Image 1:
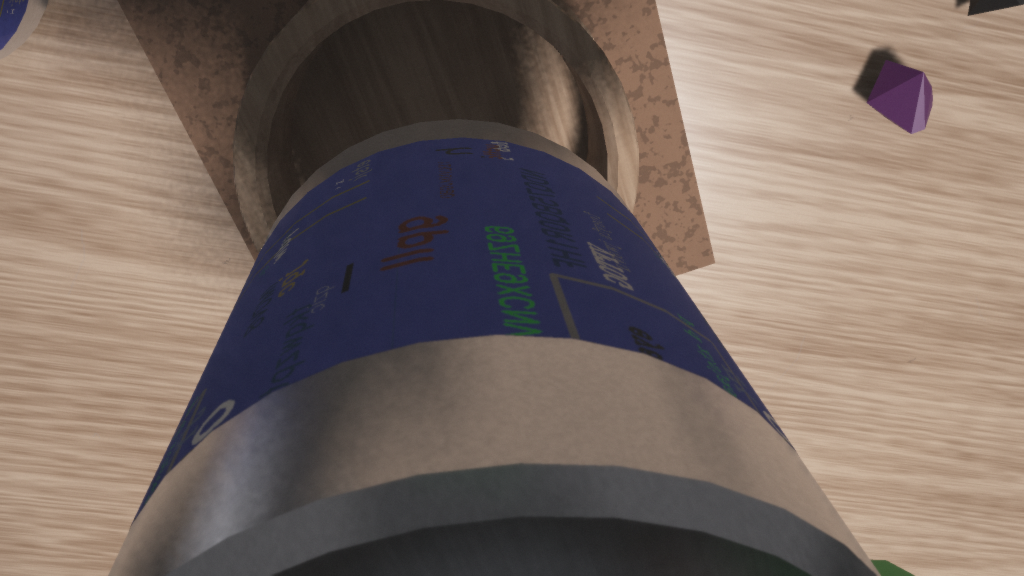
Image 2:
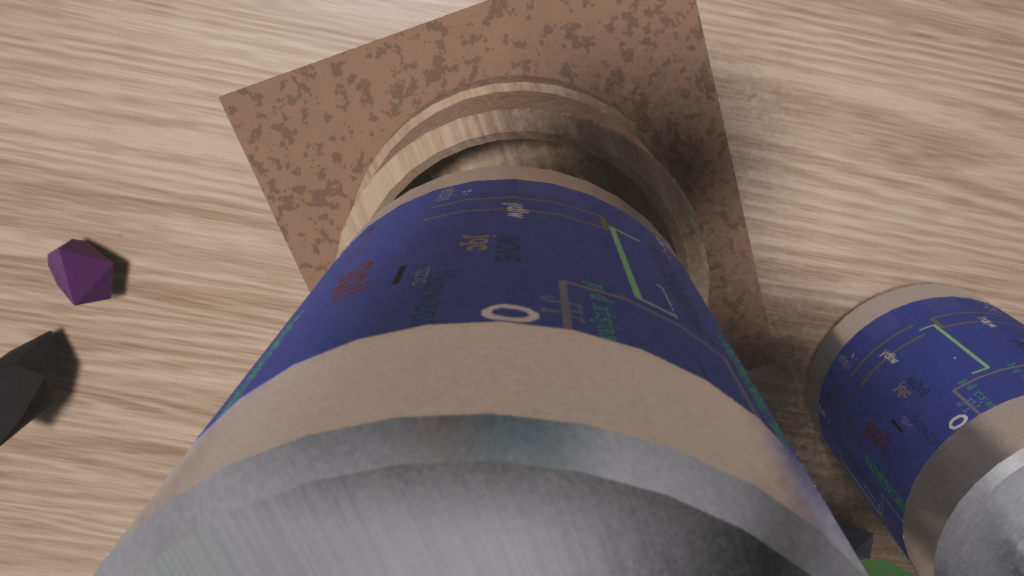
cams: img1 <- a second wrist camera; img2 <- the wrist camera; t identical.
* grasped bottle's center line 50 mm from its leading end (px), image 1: (478, 525)
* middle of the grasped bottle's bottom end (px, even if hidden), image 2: (509, 351)
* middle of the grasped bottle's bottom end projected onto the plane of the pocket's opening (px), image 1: (456, 220)

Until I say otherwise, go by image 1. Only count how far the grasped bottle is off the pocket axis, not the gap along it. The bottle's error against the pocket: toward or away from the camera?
Away

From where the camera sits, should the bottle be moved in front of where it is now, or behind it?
in front
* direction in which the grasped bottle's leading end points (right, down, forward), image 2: [0.02, -0.35, 0.94]
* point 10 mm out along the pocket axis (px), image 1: (439, 197)
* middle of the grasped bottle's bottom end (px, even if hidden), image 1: (458, 309)
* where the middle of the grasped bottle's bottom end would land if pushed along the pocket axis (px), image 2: (507, 264)

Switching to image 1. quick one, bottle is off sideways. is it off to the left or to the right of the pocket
to the right

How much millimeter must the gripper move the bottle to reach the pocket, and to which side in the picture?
3.7 mm to the left
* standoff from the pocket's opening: 43.4 mm
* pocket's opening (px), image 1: (440, 183)
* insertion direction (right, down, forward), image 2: [-0.01, -0.38, 0.93]

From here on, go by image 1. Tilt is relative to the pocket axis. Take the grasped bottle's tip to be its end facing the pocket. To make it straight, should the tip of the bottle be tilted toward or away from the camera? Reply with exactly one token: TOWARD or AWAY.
AWAY
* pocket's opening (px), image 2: (521, 299)
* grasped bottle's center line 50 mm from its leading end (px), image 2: (497, 542)
